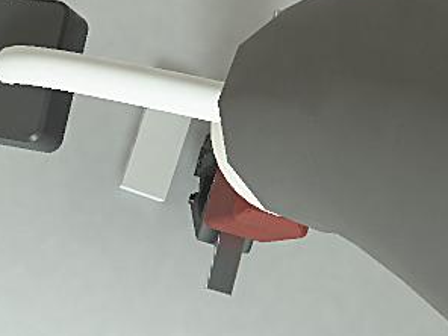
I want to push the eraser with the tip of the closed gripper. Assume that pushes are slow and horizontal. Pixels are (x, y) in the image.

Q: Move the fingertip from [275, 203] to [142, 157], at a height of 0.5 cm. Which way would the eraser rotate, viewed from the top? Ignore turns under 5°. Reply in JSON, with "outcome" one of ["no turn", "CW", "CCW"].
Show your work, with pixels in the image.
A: In the image, it goes mostly left.
The center of mass is at [158, 140].
The push's line passes below the center of mass.
Pushing left, below the center of mass, turns it clockwise.
Answer: {"outcome": "CW"}
